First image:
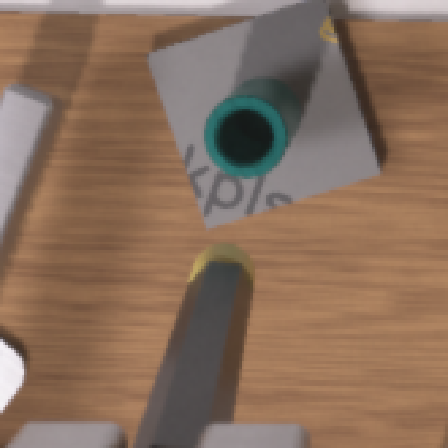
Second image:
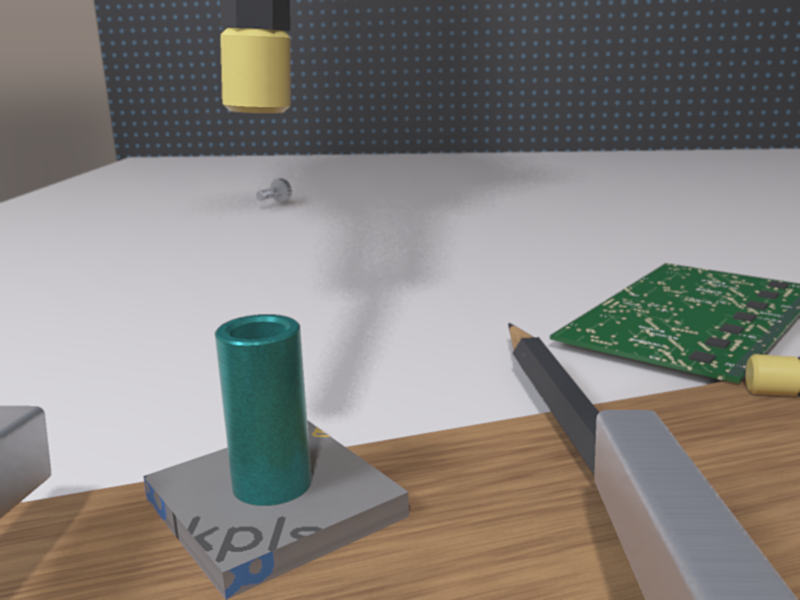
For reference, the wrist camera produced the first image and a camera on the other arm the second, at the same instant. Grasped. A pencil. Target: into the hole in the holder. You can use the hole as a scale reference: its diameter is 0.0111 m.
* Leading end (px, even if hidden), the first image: (224, 272)
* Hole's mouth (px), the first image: (245, 137)
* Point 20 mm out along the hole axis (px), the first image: (233, 152)
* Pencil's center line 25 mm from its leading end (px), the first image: (215, 309)
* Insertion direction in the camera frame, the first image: [0.06, -0.20, 0.98]
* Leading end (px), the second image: (257, 110)
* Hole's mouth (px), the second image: (257, 327)
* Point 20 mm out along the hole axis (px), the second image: (248, 228)
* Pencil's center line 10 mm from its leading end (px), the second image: (255, 45)
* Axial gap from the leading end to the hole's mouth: 43 mm
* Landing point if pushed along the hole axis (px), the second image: (277, 358)
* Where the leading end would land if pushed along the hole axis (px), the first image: (252, 222)
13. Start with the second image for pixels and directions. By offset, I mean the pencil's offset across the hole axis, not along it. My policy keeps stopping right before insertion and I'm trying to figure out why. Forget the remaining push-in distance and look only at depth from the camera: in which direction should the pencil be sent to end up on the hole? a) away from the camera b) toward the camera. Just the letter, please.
a
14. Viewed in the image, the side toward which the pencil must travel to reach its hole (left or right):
Left
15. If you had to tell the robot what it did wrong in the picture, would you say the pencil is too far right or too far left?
I'd say it's too far right.
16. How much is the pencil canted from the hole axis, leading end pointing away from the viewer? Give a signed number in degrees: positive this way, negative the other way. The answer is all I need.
-1
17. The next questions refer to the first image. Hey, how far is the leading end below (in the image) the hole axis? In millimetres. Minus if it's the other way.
17
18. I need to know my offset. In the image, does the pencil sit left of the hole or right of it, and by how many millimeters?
Right of it, 1 mm
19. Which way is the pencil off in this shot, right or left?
It's off to the right.
